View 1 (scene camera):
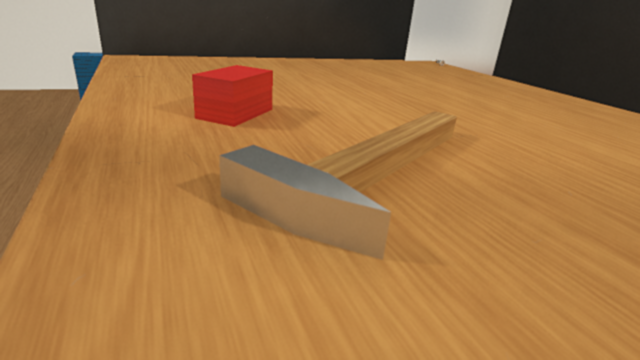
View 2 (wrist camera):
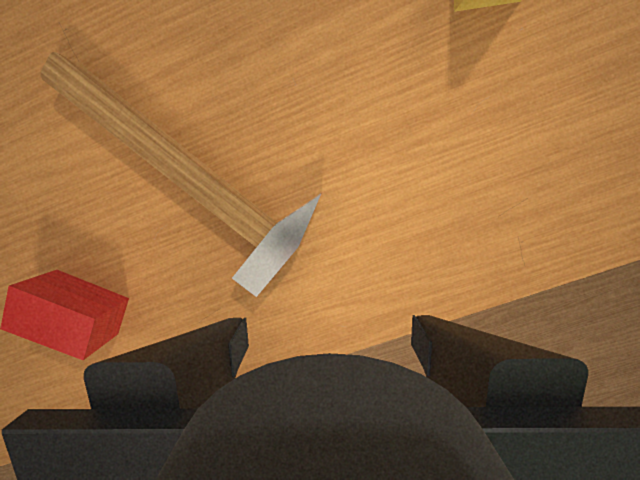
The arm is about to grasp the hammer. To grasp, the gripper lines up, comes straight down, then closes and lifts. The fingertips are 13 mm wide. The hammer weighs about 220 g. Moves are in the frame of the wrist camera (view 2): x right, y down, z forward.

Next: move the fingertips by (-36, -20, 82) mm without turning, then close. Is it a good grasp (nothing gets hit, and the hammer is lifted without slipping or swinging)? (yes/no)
yes

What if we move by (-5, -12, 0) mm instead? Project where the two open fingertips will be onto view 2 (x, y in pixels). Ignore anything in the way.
(234, 302) and (397, 300)

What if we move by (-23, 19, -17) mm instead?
(166, 406) and (359, 405)
